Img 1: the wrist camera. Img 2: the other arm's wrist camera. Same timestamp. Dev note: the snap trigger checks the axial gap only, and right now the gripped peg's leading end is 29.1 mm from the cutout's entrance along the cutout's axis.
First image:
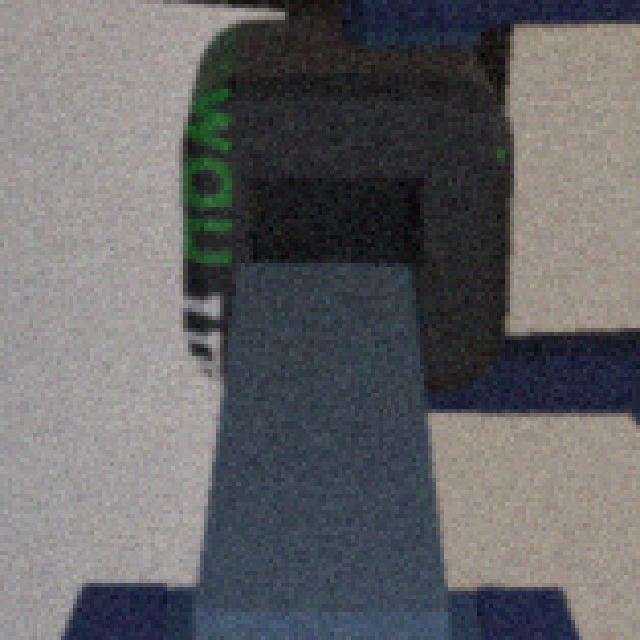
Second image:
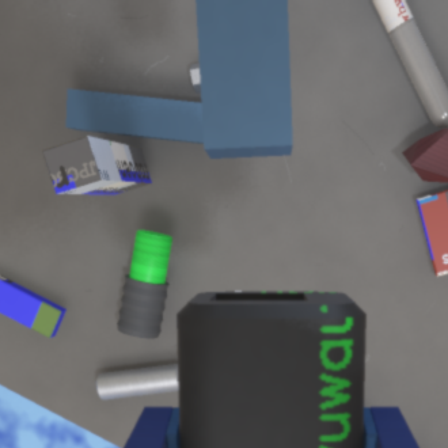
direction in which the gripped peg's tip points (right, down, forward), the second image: [0.04, 0.98, 0.20]
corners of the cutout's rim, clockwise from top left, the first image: [249, 178], [424, 178], [421, 348], [250, 347]
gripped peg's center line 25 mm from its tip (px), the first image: [323, 424]
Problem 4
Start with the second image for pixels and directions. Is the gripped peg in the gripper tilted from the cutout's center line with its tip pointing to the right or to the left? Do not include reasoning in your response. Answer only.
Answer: right
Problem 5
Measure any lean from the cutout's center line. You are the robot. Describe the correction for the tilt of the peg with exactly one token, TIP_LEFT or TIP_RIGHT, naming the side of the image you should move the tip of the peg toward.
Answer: TIP_LEFT
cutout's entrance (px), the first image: [336, 264]
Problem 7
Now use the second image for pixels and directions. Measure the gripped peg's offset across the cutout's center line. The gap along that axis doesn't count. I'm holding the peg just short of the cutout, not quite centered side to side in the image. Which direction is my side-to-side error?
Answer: Leftward.
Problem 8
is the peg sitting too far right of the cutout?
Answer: no
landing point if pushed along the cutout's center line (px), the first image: [319, 280]
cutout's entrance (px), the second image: [259, 296]
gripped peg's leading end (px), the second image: [249, 152]
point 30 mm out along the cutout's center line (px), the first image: [343, 329]
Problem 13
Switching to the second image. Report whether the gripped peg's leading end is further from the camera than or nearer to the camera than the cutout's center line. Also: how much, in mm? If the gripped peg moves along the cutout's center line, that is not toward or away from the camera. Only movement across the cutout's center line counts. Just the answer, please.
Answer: 2.0 mm further
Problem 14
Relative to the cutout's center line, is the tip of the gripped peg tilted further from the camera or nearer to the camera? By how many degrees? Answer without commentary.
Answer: 1° nearer
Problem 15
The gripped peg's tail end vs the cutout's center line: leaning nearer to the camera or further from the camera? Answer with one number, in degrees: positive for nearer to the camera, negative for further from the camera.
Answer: -1
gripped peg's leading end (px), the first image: [323, 345]
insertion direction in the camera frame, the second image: [0.00, 0.98, 0.22]
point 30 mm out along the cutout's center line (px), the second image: [258, 146]
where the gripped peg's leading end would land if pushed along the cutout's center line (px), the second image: [250, 296]
